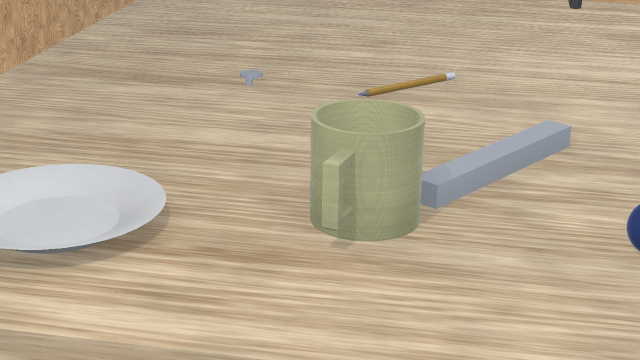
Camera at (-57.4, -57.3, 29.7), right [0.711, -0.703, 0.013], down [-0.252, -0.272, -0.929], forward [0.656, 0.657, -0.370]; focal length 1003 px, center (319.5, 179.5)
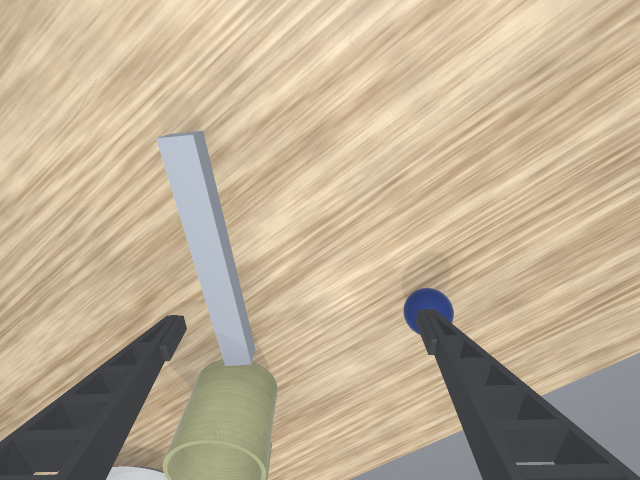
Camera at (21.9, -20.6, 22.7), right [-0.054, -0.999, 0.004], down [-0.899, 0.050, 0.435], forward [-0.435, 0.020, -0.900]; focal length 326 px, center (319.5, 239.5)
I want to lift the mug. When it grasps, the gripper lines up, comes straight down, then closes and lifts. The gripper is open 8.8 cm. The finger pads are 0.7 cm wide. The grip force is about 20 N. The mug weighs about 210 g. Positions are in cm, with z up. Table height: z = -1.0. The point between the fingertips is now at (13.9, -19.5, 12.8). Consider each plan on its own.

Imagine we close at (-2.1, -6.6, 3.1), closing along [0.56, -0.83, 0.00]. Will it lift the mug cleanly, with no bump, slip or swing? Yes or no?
No

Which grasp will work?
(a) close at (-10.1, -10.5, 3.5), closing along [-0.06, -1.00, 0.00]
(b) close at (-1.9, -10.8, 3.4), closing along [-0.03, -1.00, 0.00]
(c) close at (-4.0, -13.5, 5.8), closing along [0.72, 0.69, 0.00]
(a)

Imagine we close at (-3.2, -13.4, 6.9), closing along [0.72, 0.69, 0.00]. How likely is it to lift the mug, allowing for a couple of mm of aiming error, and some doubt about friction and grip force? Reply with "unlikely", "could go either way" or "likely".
unlikely

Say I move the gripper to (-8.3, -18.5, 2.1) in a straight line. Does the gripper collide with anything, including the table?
Yes.

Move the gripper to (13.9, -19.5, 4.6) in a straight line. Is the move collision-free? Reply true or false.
true

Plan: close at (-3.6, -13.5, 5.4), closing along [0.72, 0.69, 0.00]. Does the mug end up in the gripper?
No.

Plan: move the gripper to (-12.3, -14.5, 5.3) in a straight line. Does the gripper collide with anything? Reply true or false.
true
